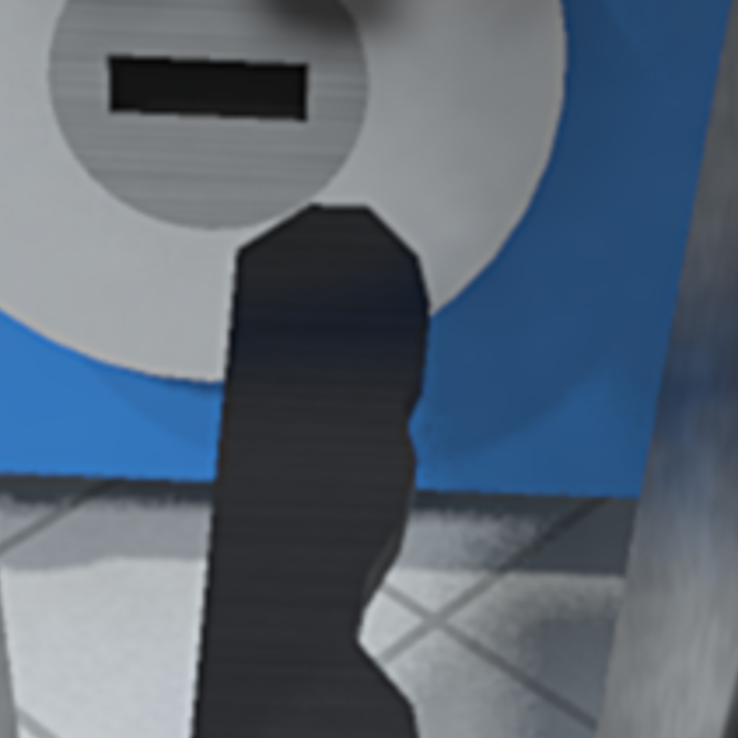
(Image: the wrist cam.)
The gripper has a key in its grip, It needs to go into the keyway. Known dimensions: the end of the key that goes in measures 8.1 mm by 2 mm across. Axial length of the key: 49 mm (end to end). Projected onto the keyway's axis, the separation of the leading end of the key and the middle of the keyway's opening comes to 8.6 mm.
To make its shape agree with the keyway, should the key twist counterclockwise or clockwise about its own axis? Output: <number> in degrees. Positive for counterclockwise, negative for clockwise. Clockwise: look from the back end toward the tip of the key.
-1.5
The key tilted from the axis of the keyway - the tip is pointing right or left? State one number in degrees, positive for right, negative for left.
1.5
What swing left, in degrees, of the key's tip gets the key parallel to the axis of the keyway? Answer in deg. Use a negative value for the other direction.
1.5
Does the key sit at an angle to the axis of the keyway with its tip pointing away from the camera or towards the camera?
Towards
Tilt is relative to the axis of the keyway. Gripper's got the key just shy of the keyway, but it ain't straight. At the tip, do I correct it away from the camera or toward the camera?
Away
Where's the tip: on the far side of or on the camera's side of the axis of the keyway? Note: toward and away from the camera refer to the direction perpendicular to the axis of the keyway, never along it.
Far side
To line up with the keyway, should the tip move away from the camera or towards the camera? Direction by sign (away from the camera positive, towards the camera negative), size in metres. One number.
-0.001
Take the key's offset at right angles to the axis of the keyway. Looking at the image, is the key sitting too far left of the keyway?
No
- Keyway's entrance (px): (208, 87)
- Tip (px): (338, 224)
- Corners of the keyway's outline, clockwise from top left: (107, 53), (310, 62), (307, 121), (109, 112)
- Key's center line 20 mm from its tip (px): (320, 595)
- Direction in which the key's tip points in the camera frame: [0.04, -0.83, 0.56]
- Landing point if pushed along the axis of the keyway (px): (337, 117)
